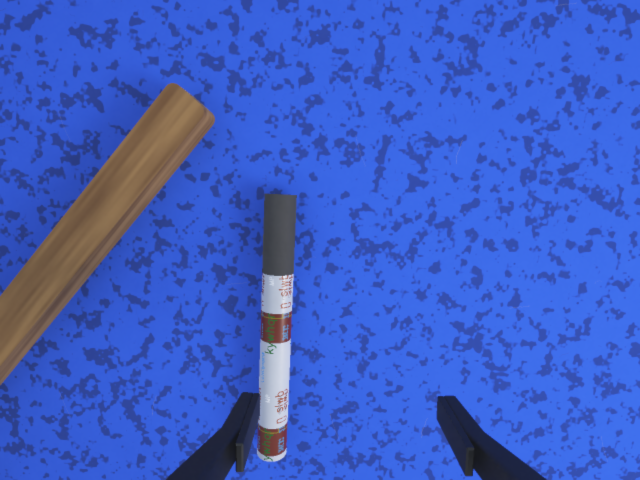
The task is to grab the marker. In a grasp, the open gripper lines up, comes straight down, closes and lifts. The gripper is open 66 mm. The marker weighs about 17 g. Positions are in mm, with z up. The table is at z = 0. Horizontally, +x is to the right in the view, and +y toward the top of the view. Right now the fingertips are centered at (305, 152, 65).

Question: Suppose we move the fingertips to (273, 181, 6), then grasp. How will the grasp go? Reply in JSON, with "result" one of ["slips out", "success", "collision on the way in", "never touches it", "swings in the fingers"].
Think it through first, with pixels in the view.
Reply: Open fingertips: (218, 289) and (344, 291)
Their height above the table: 6 mm
Way in: clear.
The fingers overlap it by 10 mm from their tips.
Width at the pads: 16 mm
Once gripped, the pads press on it head-on.
Weight: about 17 g
Center of mass: (276, 327), 19 mm horizontally from the middle of where it's gripped
The pads can hold that.
Answer: {"result": "success"}

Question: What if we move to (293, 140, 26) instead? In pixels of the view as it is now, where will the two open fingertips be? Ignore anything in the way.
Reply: (251, 382) and (387, 384)

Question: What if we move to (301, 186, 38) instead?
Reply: (260, 296) and (412, 298)

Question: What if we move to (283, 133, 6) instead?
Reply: (239, 376) and (362, 378)

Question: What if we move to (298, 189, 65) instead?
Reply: (240, 309) and (423, 312)
